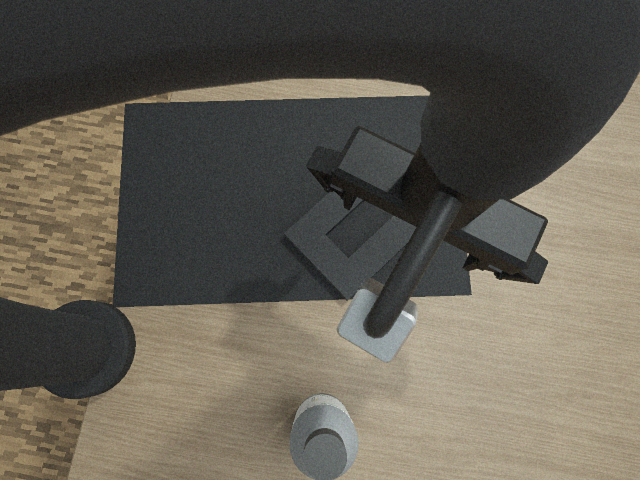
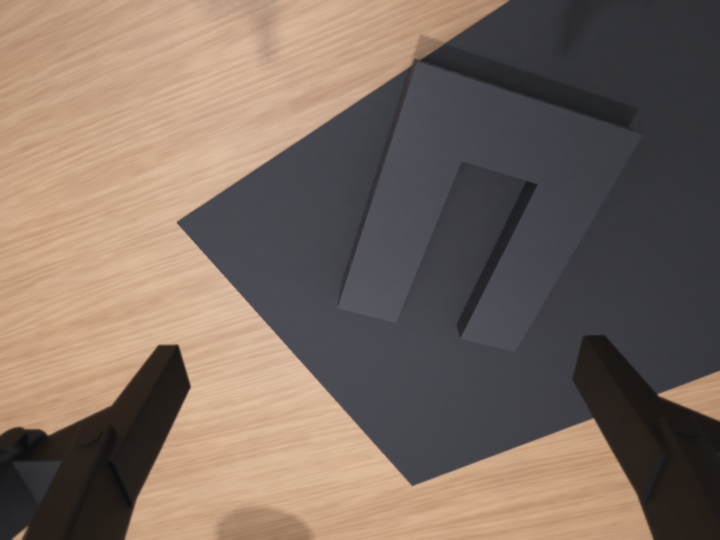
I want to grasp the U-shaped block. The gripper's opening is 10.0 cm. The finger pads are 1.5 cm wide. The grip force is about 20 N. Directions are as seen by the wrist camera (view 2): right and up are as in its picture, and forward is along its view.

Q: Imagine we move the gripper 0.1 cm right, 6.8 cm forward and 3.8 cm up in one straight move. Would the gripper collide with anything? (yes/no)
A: no

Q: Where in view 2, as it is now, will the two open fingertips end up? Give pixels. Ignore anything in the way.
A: (252, 236) and (500, 229)

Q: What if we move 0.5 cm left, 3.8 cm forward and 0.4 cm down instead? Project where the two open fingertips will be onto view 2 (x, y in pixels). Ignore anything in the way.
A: (213, 353) and (508, 347)

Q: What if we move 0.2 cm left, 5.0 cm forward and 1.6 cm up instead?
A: (231, 295) and (505, 288)

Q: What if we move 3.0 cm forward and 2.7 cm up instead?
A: (220, 263) and (532, 254)

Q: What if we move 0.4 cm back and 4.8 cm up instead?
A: (179, 179) and (585, 165)

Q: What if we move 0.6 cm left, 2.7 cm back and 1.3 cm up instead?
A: (103, 329) and (609, 318)

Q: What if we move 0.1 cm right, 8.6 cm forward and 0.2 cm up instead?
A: (261, 321) and (487, 316)
